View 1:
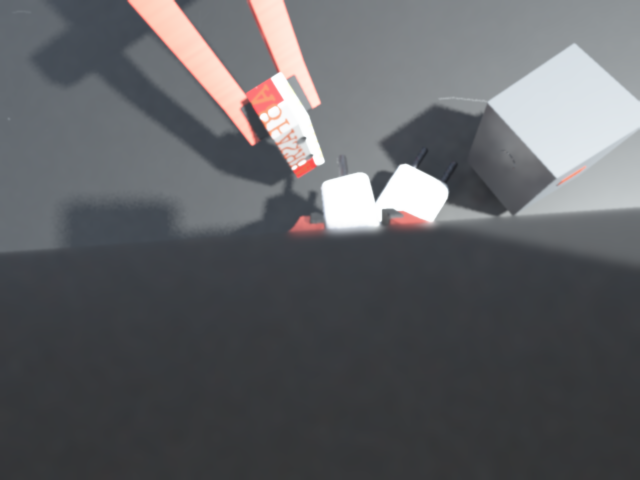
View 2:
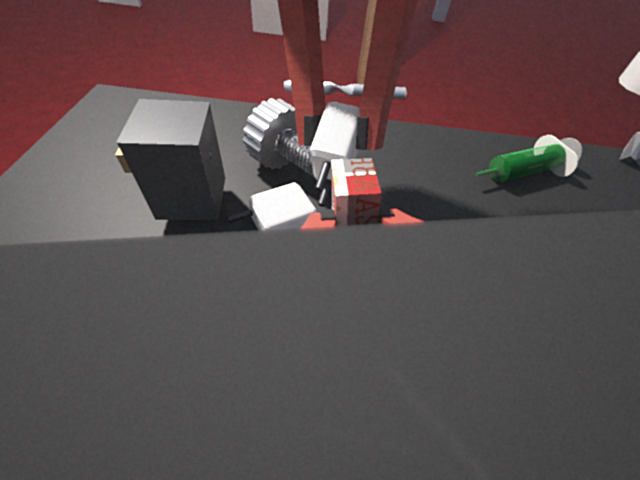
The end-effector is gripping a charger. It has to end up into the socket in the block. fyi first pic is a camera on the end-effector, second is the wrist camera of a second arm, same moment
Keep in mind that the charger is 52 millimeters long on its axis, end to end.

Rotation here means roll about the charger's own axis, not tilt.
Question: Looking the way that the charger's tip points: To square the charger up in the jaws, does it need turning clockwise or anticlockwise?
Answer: Clockwise
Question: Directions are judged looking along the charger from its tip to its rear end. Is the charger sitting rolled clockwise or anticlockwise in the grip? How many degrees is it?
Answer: Clockwise, 15 deg
